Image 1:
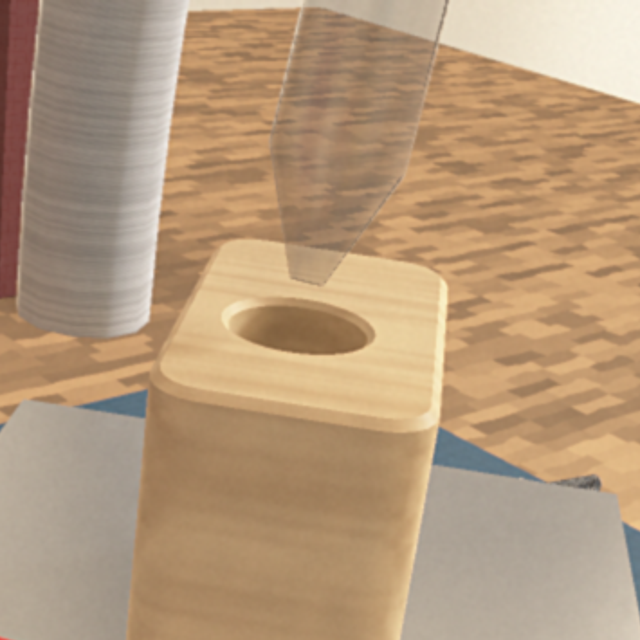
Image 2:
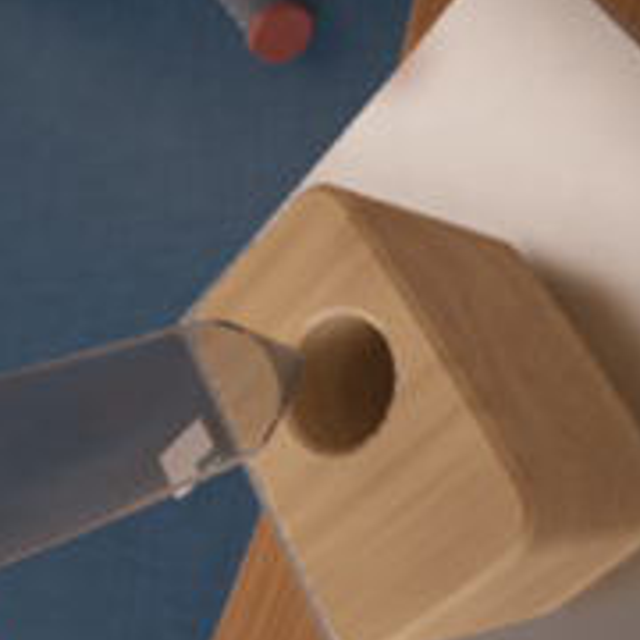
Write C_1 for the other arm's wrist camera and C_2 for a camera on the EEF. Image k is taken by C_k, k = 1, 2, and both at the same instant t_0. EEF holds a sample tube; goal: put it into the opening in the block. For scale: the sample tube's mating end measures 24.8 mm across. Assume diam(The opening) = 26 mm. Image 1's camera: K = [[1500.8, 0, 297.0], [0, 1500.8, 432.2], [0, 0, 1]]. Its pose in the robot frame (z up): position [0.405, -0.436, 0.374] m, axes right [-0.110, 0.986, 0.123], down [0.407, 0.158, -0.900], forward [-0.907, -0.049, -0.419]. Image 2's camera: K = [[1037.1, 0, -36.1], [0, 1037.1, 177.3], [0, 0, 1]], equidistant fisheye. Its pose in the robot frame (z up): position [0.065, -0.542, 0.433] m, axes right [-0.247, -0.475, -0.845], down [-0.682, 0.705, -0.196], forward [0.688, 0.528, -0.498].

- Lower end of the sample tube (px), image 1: [306, 282]
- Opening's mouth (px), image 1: [298, 324]
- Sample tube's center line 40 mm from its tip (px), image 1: [361, 58]
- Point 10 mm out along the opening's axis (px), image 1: [305, 273]
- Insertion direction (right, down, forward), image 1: [-0.12, 0.90, 0.42]
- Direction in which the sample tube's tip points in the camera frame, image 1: [-0.24, 0.96, 0.14]
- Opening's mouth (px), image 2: [335, 381]
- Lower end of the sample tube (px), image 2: [292, 363]
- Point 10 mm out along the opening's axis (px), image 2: [302, 378]
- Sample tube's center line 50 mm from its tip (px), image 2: [104, 432]
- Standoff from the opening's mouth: 9.7 mm
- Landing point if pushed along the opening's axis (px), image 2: [324, 367]
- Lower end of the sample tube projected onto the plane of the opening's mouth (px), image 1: [299, 332]
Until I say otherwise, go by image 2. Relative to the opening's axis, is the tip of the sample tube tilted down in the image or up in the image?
Up
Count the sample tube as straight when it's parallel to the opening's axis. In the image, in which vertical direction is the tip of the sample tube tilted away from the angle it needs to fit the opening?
Up
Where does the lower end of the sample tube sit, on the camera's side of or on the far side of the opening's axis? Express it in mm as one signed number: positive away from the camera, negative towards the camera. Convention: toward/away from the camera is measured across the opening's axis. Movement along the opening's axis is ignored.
3.1
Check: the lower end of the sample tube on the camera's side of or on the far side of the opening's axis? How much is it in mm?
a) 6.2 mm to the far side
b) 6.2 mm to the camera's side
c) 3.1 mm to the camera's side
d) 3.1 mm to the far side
d
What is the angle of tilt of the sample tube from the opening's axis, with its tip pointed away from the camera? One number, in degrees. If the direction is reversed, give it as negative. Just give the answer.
8
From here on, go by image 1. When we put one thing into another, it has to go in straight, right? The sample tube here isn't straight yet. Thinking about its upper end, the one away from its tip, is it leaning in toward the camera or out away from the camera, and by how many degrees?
Out away from the camera, 17 degrees.
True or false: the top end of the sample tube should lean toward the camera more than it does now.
True
